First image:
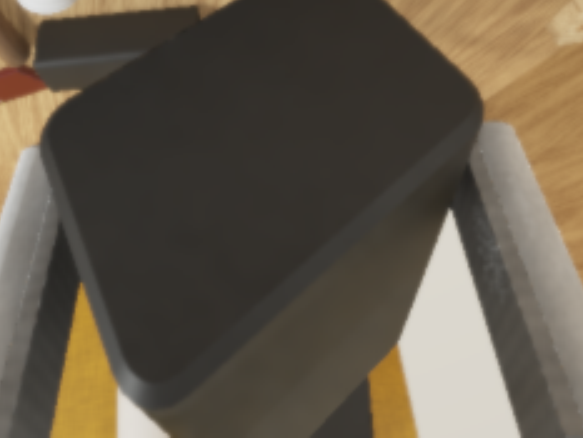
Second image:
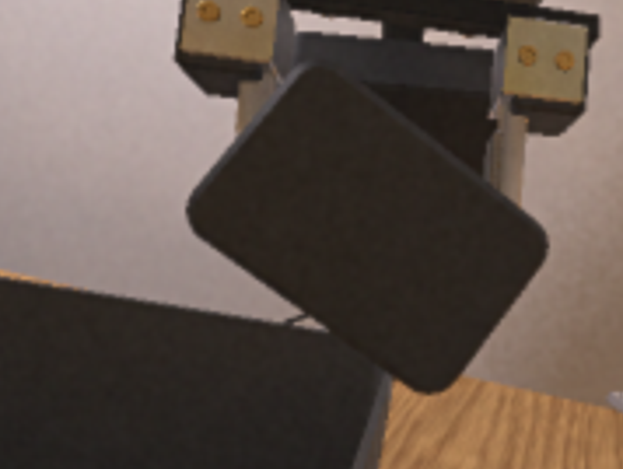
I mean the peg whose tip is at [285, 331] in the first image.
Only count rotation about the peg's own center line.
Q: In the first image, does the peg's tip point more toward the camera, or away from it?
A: away
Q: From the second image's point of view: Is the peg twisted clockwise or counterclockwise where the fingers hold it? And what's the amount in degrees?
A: 32 deg clockwise
